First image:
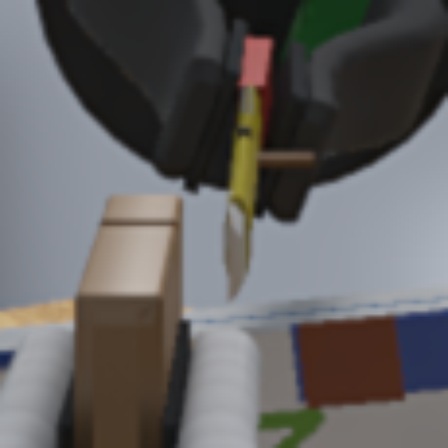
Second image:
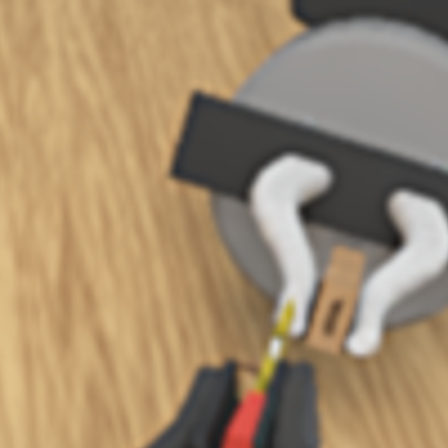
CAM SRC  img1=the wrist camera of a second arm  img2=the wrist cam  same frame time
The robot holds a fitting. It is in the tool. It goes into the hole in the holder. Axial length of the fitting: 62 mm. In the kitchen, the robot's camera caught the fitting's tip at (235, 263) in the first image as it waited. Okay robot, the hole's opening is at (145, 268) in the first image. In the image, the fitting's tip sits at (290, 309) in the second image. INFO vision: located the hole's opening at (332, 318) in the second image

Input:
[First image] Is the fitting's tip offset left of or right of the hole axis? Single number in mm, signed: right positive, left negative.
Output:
6.9
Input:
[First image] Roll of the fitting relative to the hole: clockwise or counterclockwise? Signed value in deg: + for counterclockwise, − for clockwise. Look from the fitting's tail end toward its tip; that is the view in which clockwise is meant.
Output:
1
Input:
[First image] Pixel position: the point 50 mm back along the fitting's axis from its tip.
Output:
(251, 105)
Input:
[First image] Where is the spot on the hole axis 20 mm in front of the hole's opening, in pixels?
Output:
(162, 194)
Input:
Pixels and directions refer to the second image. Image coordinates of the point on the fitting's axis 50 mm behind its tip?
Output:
(248, 430)
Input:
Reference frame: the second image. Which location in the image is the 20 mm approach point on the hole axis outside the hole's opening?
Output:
(322, 361)
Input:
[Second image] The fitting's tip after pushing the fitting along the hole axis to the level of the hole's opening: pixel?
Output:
(291, 306)
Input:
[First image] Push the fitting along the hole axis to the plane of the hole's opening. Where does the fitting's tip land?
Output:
(234, 270)
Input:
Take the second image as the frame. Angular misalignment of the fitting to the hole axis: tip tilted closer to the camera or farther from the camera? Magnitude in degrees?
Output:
farther, 1°
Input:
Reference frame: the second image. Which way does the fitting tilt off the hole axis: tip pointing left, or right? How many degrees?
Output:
0°
